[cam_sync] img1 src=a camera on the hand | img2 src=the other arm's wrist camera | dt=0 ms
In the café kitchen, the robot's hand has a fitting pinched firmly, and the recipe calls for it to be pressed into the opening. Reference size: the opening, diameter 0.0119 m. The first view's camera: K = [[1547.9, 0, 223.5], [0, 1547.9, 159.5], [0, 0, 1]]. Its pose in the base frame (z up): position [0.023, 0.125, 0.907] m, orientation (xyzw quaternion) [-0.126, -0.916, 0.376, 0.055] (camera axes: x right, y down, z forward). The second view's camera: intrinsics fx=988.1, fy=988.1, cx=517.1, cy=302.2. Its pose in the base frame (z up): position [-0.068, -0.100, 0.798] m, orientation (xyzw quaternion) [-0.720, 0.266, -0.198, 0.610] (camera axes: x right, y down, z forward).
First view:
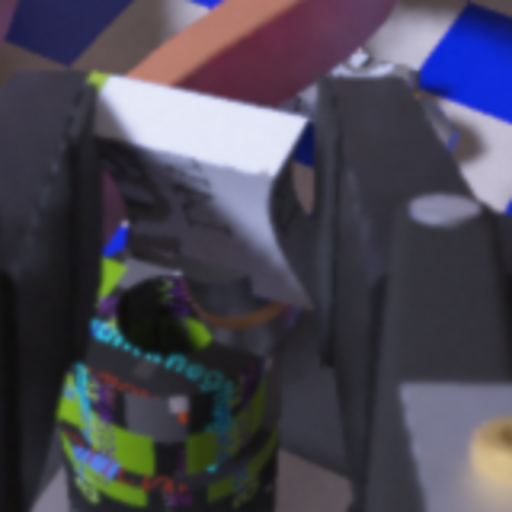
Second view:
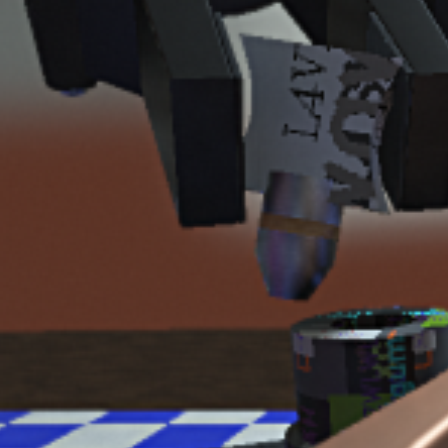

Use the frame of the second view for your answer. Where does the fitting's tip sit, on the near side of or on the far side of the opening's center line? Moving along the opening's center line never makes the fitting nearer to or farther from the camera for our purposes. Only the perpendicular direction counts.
far side
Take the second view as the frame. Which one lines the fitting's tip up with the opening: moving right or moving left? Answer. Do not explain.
right
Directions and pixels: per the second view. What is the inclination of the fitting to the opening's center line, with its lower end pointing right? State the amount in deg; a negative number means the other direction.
-13
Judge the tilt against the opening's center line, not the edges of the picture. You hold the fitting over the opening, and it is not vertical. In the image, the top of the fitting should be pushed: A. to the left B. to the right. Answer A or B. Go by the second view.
A
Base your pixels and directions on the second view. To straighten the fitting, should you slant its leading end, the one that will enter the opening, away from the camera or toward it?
away
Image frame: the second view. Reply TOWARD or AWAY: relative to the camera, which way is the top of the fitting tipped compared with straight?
AWAY
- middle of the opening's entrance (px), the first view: (167, 315)
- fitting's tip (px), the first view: (262, 333)
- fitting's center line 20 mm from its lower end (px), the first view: (217, 219)
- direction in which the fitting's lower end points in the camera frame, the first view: [0.24, 0.64, 0.73]
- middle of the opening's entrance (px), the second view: (373, 321)
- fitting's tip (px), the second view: (288, 298)
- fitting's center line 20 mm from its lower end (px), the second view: (311, 156)
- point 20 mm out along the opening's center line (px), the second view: (363, 176)
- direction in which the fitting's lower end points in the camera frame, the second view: [-0.17, 0.99, 0.03]
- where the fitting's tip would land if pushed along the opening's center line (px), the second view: (290, 323)
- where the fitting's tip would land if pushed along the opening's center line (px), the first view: (261, 354)
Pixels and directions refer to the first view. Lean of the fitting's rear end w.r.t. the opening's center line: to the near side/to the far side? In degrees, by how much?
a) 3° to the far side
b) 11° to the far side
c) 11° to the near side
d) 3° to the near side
d
